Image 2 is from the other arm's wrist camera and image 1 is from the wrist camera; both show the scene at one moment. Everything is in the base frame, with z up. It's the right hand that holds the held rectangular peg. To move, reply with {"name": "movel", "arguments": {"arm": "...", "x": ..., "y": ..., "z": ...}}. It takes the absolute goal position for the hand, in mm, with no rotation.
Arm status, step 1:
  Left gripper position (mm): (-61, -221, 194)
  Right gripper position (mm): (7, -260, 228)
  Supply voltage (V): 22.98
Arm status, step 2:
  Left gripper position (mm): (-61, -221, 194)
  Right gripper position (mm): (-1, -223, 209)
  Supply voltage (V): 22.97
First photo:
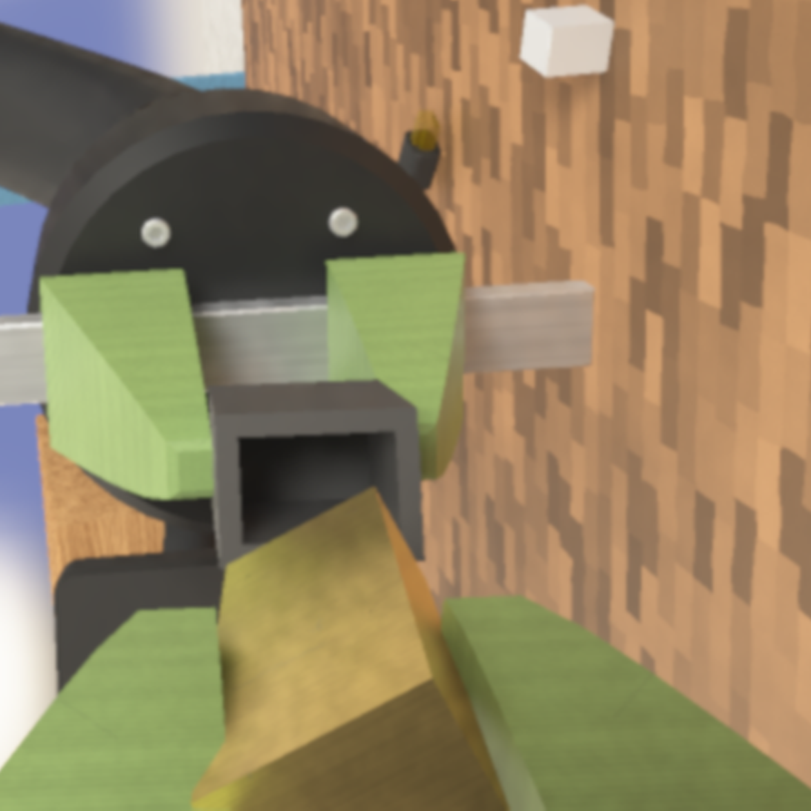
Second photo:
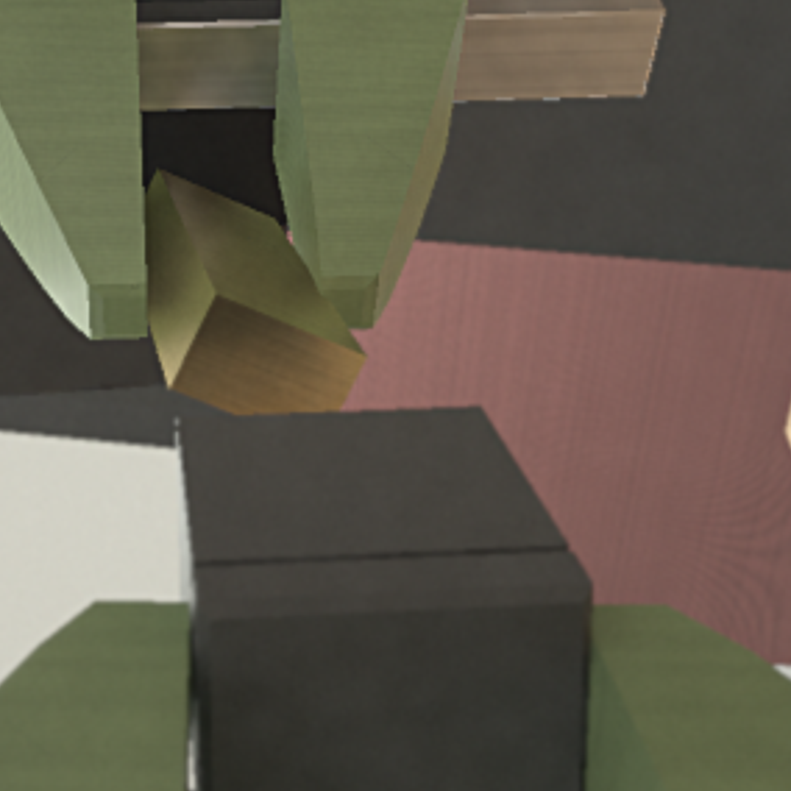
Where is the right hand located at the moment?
(-1, -223, 209)
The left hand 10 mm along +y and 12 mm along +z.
{"name": "movel", "arguments": {"arm": "left", "x": -61, "y": -211, "z": 206}}
